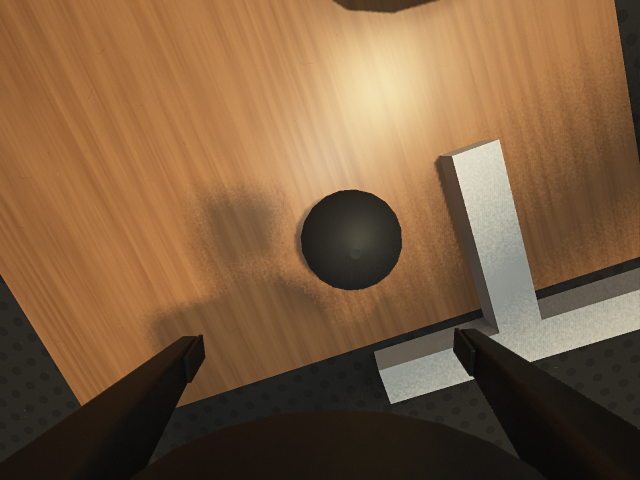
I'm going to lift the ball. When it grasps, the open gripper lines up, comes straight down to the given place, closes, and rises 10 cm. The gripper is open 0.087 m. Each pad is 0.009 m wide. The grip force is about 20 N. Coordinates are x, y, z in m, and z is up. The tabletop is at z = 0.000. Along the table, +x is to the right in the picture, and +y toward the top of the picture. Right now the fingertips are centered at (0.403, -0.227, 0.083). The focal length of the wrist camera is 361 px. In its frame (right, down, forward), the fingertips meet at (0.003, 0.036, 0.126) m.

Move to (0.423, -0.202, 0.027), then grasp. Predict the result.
It's held firmly, and lifts cleanly.
